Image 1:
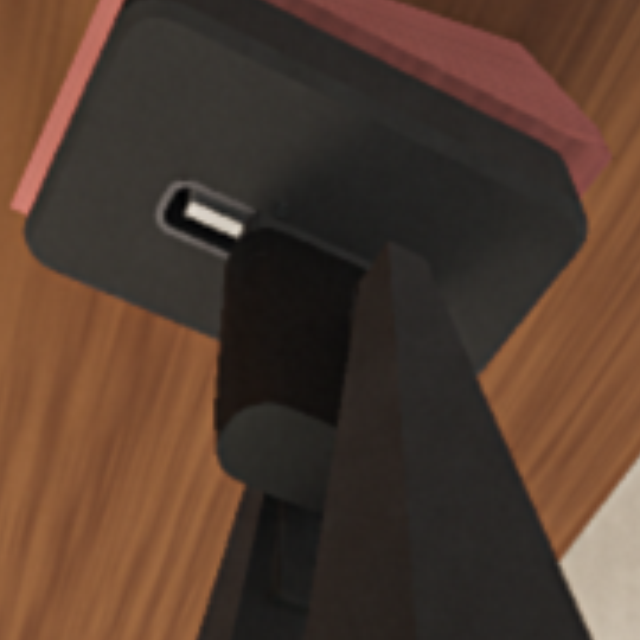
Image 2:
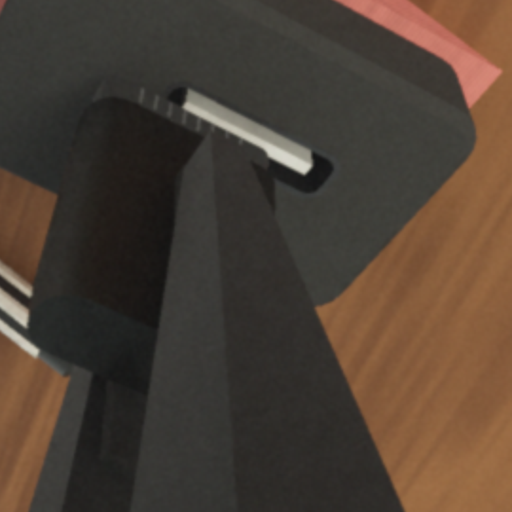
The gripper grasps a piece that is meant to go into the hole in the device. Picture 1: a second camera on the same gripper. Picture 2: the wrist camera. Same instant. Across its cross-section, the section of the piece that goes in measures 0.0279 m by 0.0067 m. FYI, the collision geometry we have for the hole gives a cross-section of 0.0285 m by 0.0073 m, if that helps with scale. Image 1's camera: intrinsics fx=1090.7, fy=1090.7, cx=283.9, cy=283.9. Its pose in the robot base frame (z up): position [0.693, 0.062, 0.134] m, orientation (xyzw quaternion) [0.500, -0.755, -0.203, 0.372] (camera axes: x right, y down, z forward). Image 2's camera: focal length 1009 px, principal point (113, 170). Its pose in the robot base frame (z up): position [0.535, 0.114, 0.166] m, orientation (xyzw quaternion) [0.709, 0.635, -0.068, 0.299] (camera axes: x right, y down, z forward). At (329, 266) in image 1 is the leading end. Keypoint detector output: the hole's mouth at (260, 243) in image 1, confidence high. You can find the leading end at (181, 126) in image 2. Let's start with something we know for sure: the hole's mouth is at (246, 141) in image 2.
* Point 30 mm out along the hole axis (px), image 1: (248, 377)
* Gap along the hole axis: 1 mm
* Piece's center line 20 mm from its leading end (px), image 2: (168, 214)
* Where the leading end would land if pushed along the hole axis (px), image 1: (329, 261)
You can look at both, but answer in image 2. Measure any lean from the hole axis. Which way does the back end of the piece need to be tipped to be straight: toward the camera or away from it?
The back end needs to be tipped toward the camera.
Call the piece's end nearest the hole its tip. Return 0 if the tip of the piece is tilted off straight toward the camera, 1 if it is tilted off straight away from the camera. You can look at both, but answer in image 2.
0
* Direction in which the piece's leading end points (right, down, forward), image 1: [-0.01, -0.51, 0.86]
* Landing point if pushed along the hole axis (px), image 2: (182, 122)
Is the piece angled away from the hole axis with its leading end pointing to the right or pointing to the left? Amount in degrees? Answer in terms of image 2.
2° right
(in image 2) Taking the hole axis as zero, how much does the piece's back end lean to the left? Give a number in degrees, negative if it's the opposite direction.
+2
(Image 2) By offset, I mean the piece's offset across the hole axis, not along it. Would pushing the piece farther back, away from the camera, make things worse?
No
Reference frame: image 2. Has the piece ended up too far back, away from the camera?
No
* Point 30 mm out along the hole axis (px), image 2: (247, 271)
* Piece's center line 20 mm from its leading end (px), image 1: (336, 344)
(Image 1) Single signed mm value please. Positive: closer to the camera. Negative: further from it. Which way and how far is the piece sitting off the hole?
-3
